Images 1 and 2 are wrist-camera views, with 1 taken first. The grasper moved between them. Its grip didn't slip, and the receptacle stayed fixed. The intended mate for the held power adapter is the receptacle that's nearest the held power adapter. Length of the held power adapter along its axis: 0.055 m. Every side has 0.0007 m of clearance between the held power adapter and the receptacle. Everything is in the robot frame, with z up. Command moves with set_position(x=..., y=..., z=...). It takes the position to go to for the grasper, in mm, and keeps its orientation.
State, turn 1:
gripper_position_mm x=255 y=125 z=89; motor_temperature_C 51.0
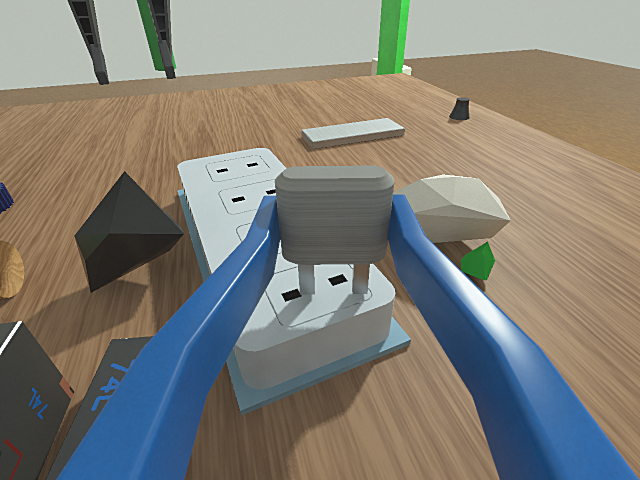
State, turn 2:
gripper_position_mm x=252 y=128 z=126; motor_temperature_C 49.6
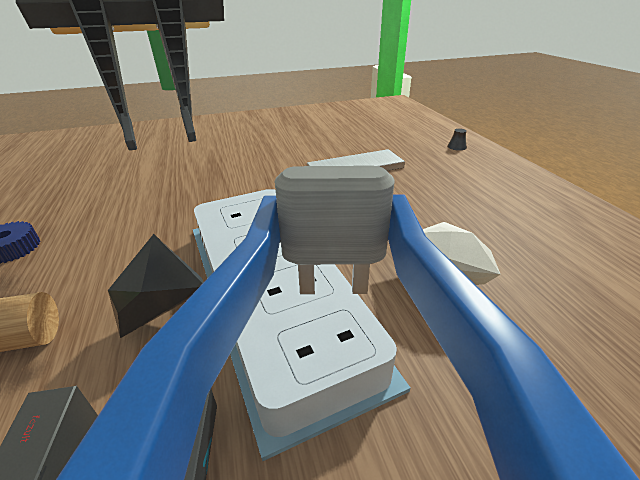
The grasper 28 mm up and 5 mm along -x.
set_position(x=247, y=128, z=154)
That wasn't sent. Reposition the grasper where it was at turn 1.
set_position(x=255, y=125, z=89)
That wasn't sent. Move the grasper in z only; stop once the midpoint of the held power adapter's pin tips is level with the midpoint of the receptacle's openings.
set_position(x=252, y=128, z=88)
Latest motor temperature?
49.6 C
